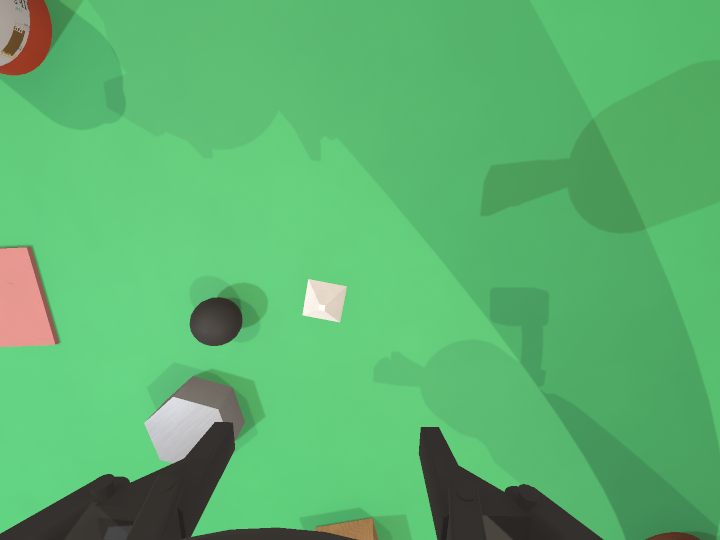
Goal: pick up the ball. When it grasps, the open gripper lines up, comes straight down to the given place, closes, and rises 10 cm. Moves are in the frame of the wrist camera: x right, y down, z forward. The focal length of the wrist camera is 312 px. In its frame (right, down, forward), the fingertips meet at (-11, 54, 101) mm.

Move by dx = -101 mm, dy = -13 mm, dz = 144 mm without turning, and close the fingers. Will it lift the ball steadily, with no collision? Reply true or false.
true
